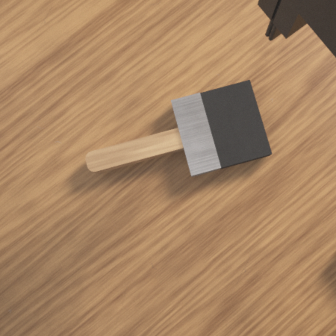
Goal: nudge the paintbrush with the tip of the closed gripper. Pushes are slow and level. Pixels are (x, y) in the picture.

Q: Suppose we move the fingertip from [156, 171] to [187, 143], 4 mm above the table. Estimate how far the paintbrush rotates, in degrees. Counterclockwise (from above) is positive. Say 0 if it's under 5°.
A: 0
